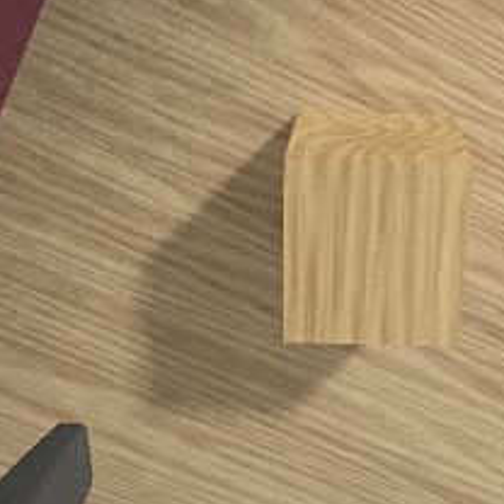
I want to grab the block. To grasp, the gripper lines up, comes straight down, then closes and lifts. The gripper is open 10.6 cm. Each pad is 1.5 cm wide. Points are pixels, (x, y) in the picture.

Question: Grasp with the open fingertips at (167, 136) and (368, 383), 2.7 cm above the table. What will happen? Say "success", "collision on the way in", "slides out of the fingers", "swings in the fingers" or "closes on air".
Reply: slides out of the fingers
